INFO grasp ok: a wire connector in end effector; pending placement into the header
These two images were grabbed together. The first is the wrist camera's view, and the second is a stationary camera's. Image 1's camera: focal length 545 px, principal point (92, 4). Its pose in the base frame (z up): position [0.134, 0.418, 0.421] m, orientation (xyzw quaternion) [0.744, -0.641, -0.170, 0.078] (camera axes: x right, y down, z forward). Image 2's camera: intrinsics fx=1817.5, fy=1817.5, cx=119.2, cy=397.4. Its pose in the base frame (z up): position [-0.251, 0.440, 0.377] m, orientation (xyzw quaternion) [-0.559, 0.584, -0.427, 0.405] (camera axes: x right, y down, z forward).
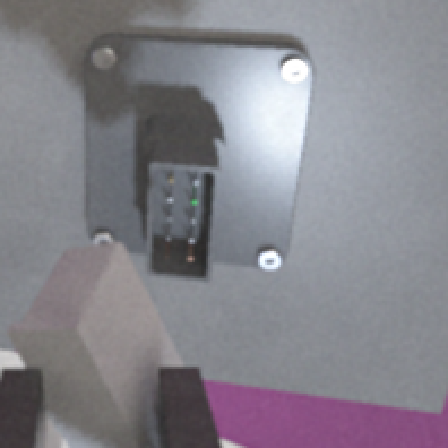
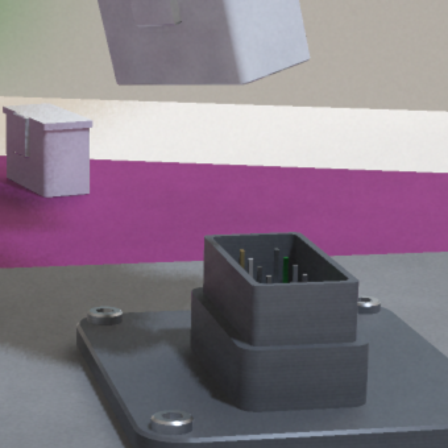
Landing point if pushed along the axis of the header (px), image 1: (137, 212)
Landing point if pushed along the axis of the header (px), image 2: (207, 256)
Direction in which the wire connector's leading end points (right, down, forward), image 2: [0.22, 0.92, 0.32]
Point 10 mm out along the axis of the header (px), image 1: (181, 254)

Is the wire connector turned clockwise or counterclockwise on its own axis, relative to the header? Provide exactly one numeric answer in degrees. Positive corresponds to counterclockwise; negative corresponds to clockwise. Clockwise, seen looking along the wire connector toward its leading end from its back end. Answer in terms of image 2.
27

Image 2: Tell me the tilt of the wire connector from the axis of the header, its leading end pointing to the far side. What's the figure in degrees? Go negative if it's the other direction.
3

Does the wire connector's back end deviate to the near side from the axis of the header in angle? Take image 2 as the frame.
Yes

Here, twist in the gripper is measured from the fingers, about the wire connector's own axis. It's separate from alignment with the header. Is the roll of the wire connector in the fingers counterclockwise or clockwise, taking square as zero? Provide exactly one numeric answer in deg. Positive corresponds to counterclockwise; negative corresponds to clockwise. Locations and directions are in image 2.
27
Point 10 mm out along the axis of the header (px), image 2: (279, 196)

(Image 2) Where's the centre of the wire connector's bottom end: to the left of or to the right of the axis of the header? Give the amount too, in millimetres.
Left, 11.5 mm

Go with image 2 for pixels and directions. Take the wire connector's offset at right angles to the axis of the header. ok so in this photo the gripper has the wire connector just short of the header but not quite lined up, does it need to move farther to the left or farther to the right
farther to the right
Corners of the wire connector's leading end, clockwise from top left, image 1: (62, 248), (122, 239), (190, 377), (129, 378)
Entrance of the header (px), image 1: (181, 224)

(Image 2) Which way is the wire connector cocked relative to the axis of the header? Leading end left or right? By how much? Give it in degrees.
Right, 13°

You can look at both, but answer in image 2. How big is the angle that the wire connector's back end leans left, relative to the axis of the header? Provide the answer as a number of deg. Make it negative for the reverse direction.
13
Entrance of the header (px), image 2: (277, 257)
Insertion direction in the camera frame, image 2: [0.00, 0.95, 0.31]
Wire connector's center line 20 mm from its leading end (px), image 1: (88, 404)
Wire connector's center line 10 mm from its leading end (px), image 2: (197, 10)
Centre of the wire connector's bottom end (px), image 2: (210, 72)
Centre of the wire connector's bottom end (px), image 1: (126, 312)
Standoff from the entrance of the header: 29.7 mm
